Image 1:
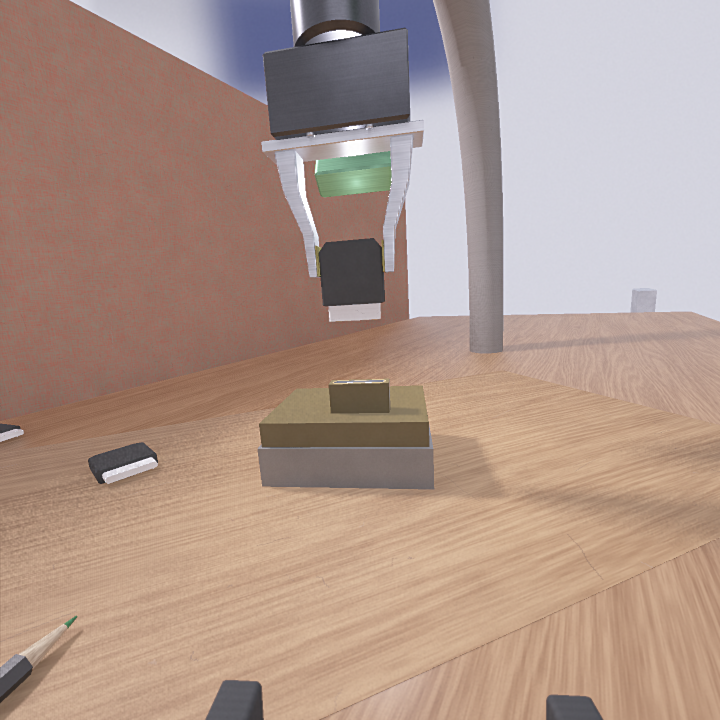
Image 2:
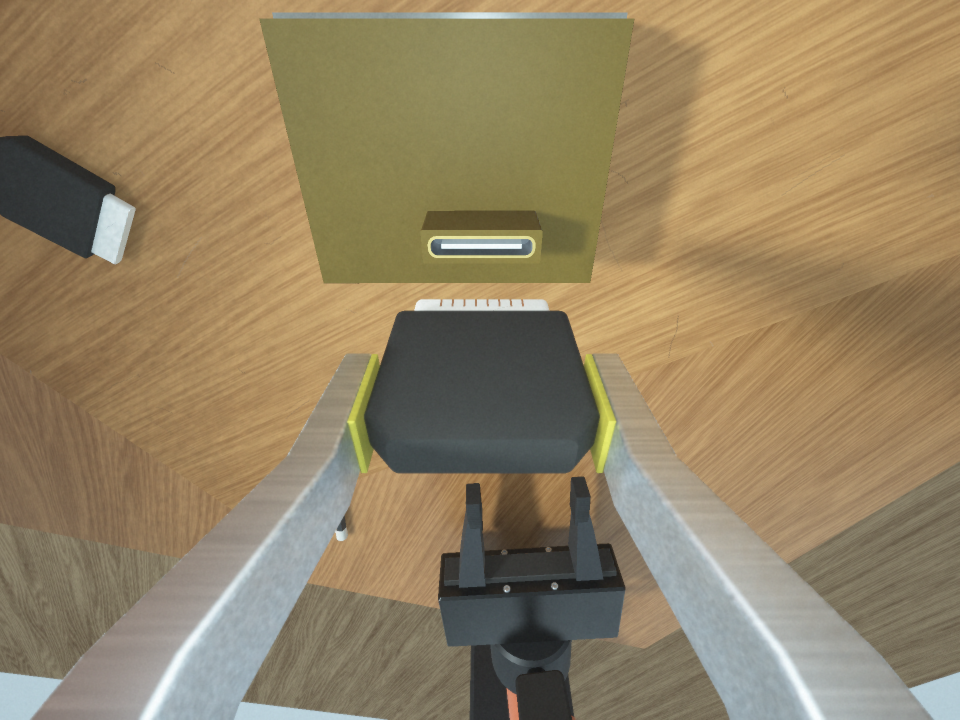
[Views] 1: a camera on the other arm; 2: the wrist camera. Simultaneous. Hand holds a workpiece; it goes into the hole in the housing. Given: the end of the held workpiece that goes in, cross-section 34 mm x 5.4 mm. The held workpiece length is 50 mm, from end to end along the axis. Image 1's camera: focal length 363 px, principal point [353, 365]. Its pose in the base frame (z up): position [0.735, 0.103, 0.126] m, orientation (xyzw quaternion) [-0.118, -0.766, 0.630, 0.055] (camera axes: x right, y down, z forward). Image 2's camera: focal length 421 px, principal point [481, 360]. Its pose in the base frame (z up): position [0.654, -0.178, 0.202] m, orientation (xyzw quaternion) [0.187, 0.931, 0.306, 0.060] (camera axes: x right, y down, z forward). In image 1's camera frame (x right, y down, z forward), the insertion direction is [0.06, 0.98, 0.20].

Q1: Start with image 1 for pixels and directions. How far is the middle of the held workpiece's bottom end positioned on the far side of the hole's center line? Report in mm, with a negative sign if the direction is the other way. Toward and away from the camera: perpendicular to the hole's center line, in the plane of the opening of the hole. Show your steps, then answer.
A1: Image 1: leading end at [355, 320], hole at [359, 381]
Image 2: leading end at [481, 308], hole at [481, 247]
Let g be the gap along the axis, d the offset away from image 1's camera, and s the offset to the right in image 1
s ≈ 0.0 mm
In image 1 it looks 40.3 mm out along the axis: 0.97 g + 0.25 d = 40.3
In image 2 it looks 15.2 mm out along the axis: 0.36 g - 0.92 d - 0.13 s = 15.2
Solving: g = 41.6 mm, d = -0.2 mm
Final answer: -0.2
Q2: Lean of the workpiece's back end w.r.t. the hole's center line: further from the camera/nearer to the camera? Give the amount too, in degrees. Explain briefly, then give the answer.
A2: If it were straight, the workpiece would be seen about 85° from end-on
It's seen about 86° from end-on
Its back end leans 86 - 85 = 1° further from the camera, so its leading end points nearer to the camera
Final answer: 1° further
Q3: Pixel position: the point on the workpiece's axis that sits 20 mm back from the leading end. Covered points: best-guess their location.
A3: [353, 289]
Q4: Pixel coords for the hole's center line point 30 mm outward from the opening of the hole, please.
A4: [356, 337]
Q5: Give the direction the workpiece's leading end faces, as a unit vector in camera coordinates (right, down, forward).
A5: [0.07, 0.98, 0.20]
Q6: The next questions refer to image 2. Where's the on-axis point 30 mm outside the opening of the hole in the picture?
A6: [481, 287]
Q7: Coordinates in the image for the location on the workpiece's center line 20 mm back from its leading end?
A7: [481, 352]
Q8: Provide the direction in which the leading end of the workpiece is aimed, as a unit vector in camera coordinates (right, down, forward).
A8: [0.00, -0.59, 0.81]
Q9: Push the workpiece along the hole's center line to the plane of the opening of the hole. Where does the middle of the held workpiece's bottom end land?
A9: [481, 247]
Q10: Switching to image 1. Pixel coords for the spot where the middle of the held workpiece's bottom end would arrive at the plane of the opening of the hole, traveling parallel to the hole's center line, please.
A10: [359, 381]
